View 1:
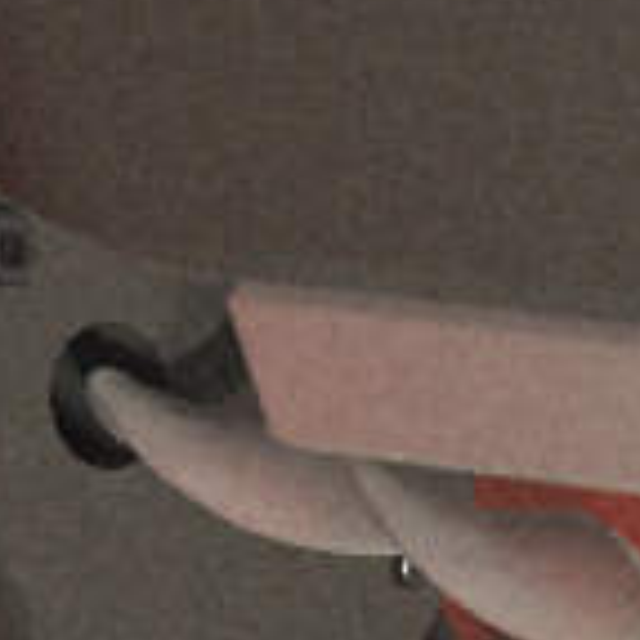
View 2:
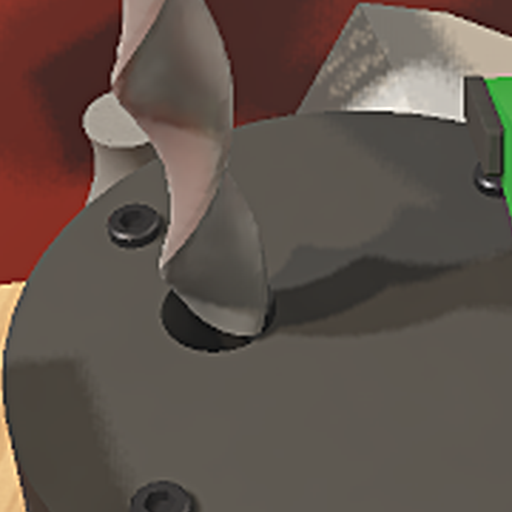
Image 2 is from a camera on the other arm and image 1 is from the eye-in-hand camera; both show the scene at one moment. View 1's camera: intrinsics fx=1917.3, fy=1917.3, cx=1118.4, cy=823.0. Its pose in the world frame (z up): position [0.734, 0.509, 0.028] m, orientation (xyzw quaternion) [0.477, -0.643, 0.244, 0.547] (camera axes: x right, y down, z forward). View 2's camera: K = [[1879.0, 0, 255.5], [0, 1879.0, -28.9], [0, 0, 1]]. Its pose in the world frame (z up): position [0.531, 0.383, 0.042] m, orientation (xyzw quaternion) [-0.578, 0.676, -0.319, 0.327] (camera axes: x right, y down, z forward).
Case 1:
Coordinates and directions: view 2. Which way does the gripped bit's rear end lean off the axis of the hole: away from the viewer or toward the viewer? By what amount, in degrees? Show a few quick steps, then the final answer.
Leading end at (221, 306)
30 mm back along its center line: (182, 131)
If it were straight, that would be at (196, 101)
The difference has a component of 25.8 px toward the viewer
At about 6.28 px/mm, that's 25.8 / 6.28 = 4.1 mm
Its rear end leans asin(4.1 / 30) = 8° that way, so its leading end points away from the viewer
So: 8 deg toward
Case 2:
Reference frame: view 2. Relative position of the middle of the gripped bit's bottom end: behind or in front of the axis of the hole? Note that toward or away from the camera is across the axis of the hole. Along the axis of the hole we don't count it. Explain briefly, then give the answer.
View 2: leading end at (221, 306), hole at (218, 308)
View 1: leading end at (131, 412), hole at (111, 396)
Let g be the gap along the axis, d the offset away from view 2's camera, and s the offset to the right in view 2
s ≈ 0.3 mm
In view 2 it looks 0.2 mm out along the axis: 0.7 g + 0.72 d = 0.2
In view 1 it looks 1.7 mm out along the axis: 0.7 g - 0.26 d + 0.66 s = 1.7
Solving: g = 1.7 mm, d = -1.3 mm
So: In front
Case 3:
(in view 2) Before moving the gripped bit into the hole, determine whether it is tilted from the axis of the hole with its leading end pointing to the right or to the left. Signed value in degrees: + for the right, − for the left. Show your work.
Leading end at (221, 306)
30 mm back along its center line: (182, 131)
If it were straight, that would be at (196, 101)
The difference has a component of 17.5 px to the left
At about 9.78 px/mm, that's 17.5 / 9.78 = 1.8 mm
Its rear end leans asin(1.8 / 30) = 3° that way, so its leading end points to the right
So: 3
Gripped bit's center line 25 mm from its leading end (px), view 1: (351, 498)
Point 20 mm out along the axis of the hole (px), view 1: (293, 430)
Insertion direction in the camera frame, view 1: [-0.94, -0.21, 0.28]
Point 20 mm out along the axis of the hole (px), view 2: (203, 177)
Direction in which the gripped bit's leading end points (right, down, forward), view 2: [0.12, 0.71, 0.69]
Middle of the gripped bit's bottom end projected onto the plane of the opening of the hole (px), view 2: (222, 316)
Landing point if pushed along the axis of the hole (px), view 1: (116, 409)
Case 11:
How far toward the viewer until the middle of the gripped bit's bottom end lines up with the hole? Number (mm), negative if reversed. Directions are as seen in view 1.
0.8
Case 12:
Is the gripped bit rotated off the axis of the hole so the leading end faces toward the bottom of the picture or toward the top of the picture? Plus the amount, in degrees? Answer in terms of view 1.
9 deg up
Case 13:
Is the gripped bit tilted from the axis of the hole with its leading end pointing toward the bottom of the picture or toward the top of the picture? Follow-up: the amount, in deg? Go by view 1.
9 deg up
